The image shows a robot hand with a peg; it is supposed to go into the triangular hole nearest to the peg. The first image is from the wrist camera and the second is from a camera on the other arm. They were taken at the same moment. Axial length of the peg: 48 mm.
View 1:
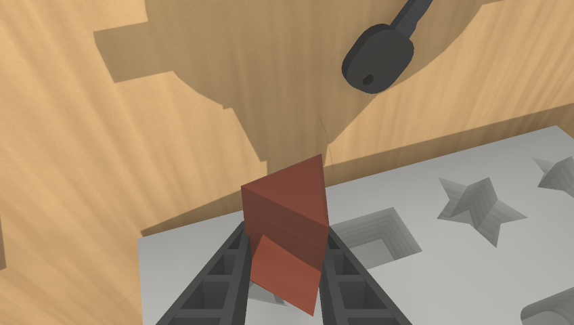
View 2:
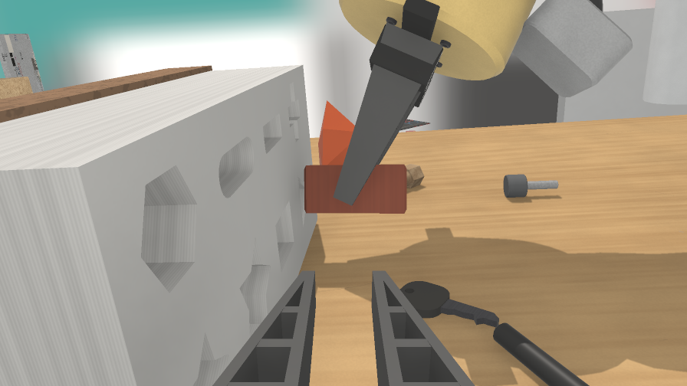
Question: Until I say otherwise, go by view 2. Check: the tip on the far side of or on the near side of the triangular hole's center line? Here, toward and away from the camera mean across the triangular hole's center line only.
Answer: near side
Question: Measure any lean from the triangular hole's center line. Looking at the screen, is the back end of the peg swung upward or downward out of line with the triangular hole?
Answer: downward
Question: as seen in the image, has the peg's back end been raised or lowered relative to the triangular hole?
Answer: it's been lowered.
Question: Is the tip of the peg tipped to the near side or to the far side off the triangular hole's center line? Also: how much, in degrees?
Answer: 1 degree to the far side
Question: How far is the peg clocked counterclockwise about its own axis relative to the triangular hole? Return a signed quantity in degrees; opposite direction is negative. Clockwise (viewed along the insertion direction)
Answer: -19
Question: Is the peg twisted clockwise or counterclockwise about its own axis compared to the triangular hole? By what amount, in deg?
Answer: 19 degrees clockwise
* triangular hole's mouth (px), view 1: [254, 276]
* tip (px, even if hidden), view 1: [290, 282]
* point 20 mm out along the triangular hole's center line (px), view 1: [250, 245]
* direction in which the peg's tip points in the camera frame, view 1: [-0.02, 0.71, 0.70]
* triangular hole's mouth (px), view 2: [303, 197]
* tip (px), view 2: [306, 189]
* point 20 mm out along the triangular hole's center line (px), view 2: [341, 195]
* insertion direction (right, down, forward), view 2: [-0.99, 0.04, 0.10]
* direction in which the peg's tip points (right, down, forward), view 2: [-0.99, 0.00, 0.12]
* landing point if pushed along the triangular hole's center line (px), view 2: [298, 189]
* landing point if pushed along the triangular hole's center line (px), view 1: [290, 287]
